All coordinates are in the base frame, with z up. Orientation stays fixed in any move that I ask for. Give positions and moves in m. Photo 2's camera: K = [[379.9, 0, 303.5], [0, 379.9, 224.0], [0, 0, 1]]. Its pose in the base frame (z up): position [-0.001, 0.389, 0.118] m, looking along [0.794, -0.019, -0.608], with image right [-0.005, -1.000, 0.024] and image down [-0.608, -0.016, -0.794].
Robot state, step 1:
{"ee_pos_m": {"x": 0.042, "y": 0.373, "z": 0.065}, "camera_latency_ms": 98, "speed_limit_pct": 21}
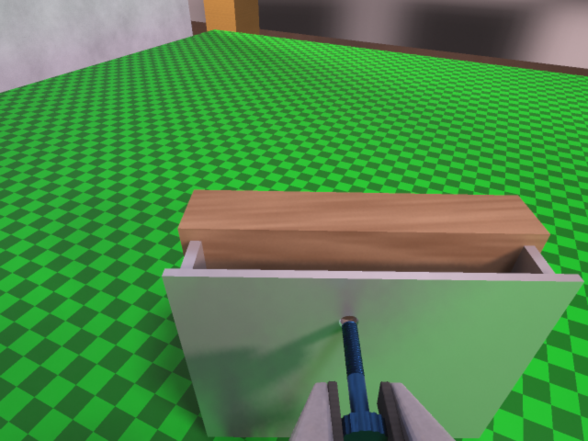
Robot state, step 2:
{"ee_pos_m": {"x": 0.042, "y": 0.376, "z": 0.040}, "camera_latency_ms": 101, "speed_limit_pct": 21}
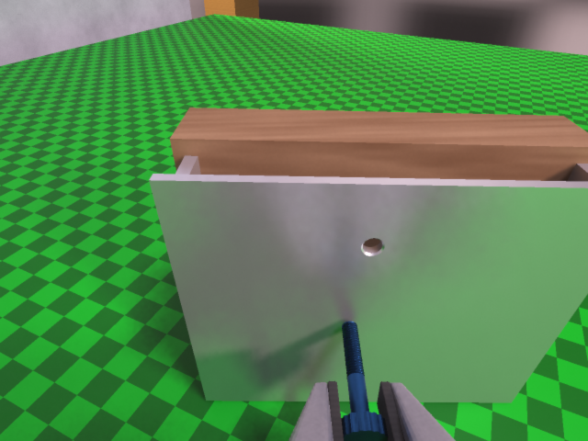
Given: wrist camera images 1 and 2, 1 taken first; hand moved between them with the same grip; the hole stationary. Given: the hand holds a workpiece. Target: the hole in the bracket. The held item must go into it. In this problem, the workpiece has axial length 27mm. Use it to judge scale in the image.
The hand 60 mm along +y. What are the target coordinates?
{"x": 0.042, "y": 0.436, "z": 0.040}

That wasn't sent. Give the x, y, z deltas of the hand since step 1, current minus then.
{"x": 0.000, "y": 0.003, "z": -0.025}
